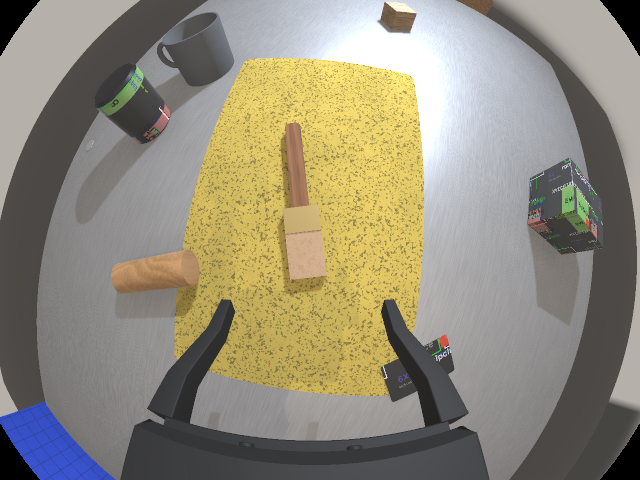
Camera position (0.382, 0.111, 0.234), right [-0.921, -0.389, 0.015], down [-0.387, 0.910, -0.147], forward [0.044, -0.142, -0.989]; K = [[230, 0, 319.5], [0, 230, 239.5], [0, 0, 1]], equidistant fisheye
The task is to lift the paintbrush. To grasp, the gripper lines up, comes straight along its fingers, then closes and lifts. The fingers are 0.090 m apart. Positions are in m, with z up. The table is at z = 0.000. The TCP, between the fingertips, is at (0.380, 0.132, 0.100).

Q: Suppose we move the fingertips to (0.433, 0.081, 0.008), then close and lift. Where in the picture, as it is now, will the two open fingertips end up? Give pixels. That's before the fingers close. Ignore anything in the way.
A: (239, 226) and (326, 225)

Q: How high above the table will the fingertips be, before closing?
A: 0.008 m

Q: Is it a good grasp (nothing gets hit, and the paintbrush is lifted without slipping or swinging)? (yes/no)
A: yes
